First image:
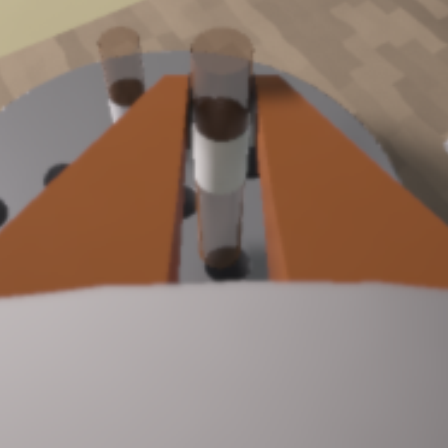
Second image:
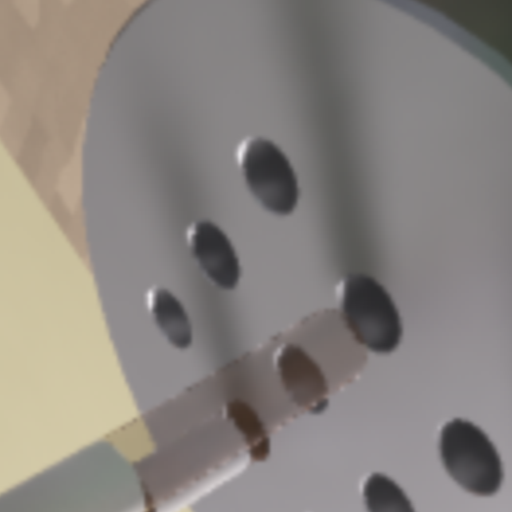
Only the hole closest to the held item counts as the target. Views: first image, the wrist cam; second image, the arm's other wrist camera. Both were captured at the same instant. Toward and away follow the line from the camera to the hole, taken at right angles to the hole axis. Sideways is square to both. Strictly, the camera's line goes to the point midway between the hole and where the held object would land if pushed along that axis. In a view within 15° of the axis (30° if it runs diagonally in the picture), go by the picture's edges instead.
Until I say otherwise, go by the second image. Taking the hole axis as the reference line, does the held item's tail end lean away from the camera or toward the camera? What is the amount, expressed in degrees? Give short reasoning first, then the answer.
If it were straight, the held item would be seen about 55° from end-on
It's seen about 52° from end-on
Its tail end leans 55 - 52 = 3° toward the camera, so its tip points away from the camera
So: toward, 3 deg
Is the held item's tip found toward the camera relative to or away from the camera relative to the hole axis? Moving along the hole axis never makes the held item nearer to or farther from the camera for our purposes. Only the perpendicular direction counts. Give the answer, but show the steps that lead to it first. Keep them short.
The second image: tip at [341, 341], hole at [369, 313]
The first image: tip at [219, 251], hole at [227, 264]
Let g be the gap along the axis, d the offset away from the second image's camera, and s the offset downward in the second image
s ≈ 1.0 mm
In the second image it looks 4.8 mm out along the axis: 0.8 g + 0.6 d = 4.8
In the first image it looks 3.3 mm out along the axis: 0.45 g + 0.81 d - 0.38 s = 3.3
Solving: g = 4.4 mm, d = 2.1 mm
So: away
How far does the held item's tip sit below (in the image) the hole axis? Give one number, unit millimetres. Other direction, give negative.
1.0
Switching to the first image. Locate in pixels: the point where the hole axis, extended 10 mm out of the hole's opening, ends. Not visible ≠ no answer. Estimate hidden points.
[227, 245]
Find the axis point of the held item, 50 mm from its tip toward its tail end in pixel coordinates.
[221, 134]
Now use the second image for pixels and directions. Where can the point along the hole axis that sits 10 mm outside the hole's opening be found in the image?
[313, 349]
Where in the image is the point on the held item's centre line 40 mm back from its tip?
[92, 493]
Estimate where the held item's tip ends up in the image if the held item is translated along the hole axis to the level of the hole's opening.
[365, 325]
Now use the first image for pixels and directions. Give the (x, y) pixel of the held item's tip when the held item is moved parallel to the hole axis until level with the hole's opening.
[219, 259]
